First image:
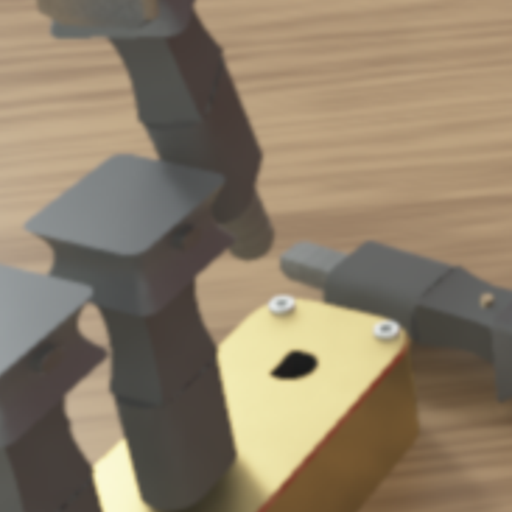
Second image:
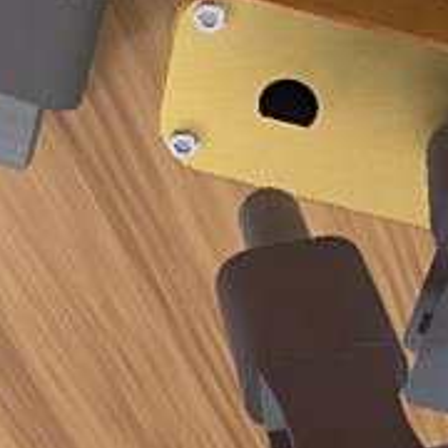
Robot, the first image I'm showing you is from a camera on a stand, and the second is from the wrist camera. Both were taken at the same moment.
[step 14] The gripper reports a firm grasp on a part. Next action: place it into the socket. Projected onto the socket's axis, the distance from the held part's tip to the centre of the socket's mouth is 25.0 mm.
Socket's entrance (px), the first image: (292, 365)
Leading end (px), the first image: (252, 245)
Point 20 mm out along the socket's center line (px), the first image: (277, 275)
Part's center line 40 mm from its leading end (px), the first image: (177, 77)
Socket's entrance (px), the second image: (288, 106)
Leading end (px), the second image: (266, 208)
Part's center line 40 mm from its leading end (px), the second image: (332, 397)
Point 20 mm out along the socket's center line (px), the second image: (278, 166)
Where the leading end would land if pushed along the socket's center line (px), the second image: (279, 129)
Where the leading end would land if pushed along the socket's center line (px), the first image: (272, 359)
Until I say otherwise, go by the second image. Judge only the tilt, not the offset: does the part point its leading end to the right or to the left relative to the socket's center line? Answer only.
Left
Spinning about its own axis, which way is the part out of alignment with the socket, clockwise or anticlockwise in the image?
It's out anticlockwise.
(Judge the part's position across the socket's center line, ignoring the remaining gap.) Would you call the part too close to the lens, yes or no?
No
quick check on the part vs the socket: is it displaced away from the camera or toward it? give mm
away from the camera, 4.4 mm
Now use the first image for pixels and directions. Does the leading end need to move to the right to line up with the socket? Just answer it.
Yes
